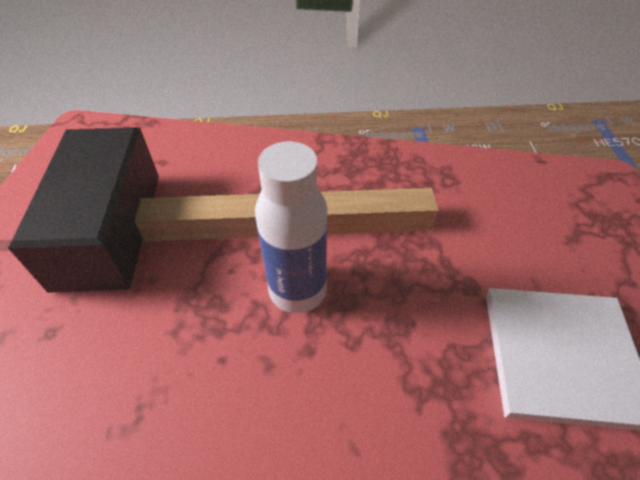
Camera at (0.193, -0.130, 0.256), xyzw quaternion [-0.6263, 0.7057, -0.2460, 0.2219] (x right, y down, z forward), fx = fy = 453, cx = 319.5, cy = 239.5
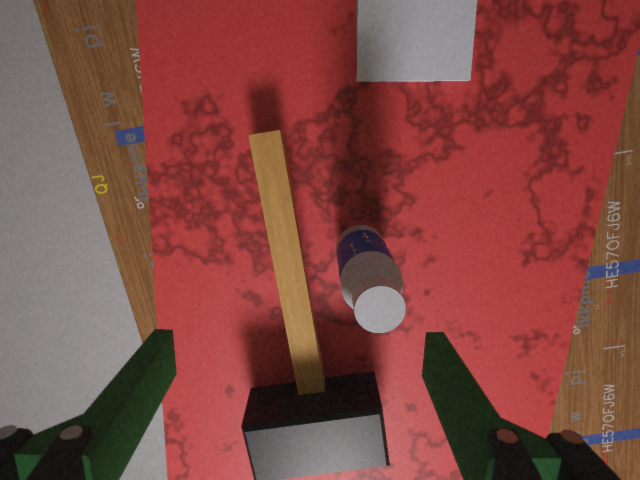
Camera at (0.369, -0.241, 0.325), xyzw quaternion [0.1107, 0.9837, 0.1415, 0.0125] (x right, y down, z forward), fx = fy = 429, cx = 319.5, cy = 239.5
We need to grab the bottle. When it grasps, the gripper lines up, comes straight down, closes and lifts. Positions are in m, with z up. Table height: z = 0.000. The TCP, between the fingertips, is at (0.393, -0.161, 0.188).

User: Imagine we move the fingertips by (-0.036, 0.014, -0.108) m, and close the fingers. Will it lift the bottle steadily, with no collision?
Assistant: Yes.

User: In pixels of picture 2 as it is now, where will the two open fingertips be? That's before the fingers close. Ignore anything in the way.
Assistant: (295, 265) and (443, 267)
